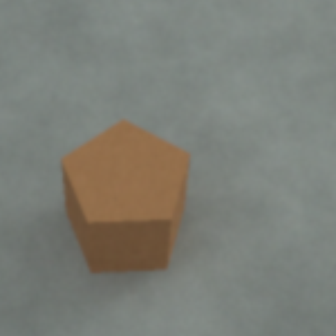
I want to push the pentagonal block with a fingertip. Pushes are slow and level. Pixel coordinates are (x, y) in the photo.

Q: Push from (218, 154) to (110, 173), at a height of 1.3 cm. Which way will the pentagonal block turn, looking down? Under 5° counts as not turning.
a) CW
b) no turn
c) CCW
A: c
